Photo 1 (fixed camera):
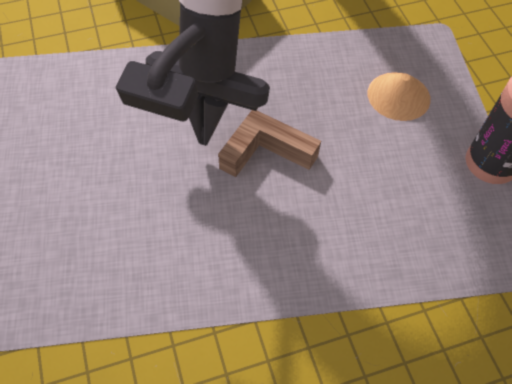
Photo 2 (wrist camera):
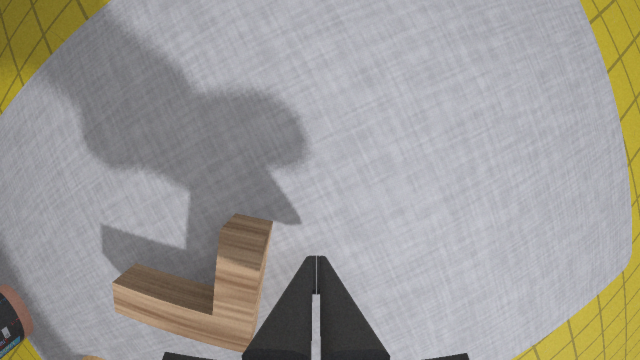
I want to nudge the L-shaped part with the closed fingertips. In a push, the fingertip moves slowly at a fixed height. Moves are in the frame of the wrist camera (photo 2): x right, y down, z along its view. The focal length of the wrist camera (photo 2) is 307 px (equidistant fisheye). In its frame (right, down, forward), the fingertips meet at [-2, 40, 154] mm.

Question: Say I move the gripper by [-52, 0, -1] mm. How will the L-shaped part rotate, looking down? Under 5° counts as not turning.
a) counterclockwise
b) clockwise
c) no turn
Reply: a
